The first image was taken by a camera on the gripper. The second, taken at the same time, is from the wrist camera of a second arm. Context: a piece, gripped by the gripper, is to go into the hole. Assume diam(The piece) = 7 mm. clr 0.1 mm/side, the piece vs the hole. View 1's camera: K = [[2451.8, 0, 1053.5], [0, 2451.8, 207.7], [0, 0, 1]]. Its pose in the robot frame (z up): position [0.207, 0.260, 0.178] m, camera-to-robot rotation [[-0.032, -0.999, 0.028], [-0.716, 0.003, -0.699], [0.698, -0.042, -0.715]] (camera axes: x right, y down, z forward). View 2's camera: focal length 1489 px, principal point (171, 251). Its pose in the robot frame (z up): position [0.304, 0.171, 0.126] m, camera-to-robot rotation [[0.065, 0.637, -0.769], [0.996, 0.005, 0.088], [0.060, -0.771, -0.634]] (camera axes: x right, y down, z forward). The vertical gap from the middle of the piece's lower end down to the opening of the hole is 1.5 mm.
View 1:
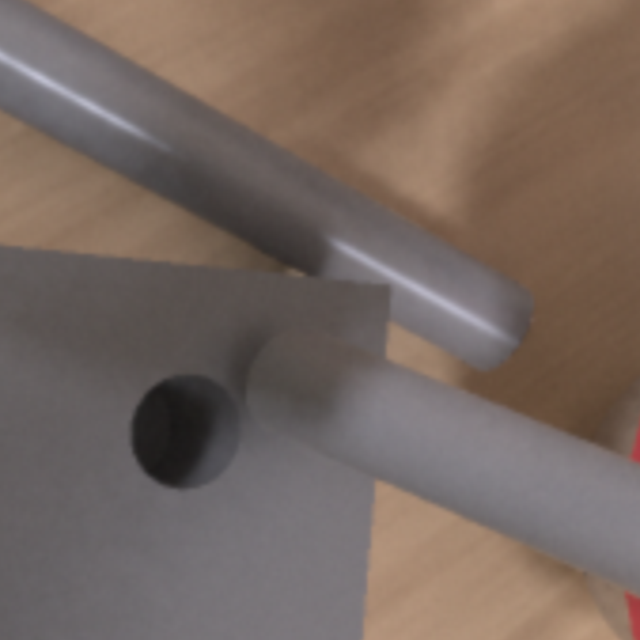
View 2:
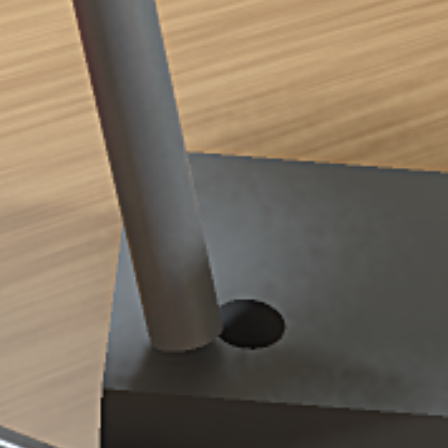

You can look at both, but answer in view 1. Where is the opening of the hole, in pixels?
(186, 431)
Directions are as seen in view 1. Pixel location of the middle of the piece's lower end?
(291, 379)
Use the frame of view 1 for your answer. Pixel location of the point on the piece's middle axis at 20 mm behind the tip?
(514, 475)
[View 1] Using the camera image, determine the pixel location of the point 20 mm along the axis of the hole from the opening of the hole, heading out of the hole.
(344, 439)
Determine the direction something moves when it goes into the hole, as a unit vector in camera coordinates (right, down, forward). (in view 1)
[-0.70, 0.04, 0.72]
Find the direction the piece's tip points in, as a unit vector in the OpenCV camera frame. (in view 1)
[-0.82, -0.25, 0.51]
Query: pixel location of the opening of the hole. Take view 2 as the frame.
(248, 323)
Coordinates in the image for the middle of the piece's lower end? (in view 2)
(186, 333)
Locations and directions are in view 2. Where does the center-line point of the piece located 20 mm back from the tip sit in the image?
(143, 134)
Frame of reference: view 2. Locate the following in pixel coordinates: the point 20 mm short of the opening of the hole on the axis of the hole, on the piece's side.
(269, 155)
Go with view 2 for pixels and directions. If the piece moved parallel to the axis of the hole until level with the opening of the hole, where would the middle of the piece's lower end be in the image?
(185, 344)
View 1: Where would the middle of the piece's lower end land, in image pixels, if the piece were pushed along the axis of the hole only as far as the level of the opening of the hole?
(280, 378)
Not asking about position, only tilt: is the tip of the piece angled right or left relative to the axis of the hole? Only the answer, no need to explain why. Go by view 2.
Right
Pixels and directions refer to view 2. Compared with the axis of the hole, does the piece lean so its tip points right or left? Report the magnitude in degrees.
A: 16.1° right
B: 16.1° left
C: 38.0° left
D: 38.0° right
A
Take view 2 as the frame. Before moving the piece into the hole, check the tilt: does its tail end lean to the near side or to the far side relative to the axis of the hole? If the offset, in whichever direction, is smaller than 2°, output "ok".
Far side
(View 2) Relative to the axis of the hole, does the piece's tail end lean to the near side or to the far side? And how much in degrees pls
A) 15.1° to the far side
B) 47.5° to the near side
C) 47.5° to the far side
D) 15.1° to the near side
A
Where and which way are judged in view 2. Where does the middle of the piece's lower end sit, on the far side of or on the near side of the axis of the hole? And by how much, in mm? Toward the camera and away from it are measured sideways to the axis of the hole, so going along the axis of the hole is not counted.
Near side, 4 mm
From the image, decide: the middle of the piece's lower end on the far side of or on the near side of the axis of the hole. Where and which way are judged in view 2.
Near side
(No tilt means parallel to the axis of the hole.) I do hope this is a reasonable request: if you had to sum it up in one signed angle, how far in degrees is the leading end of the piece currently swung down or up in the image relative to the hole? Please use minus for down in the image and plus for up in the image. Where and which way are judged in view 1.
+15.7°
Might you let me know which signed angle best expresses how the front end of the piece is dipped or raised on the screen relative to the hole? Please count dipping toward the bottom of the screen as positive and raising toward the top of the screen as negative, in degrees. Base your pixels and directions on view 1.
-15.7°
